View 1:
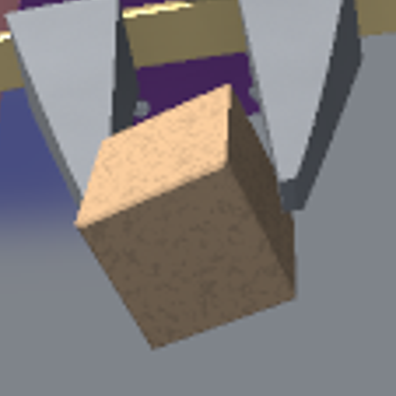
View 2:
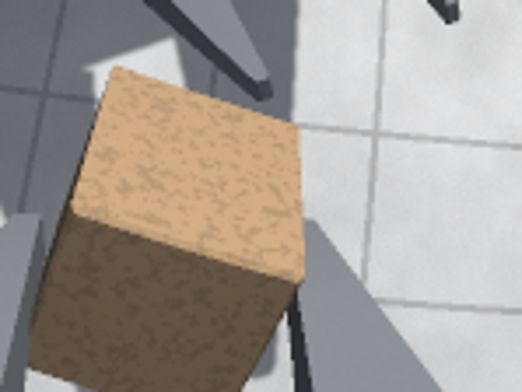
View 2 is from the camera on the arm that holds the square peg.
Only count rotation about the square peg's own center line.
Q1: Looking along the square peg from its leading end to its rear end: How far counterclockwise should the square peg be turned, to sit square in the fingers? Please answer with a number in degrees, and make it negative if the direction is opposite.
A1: -18.1

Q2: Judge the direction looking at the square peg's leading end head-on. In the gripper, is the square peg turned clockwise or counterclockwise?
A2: Counterclockwise

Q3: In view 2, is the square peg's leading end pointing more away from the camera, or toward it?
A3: Away

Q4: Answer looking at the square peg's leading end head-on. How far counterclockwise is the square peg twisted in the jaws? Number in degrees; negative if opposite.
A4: 18.1

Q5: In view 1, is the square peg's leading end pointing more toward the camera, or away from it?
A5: Toward
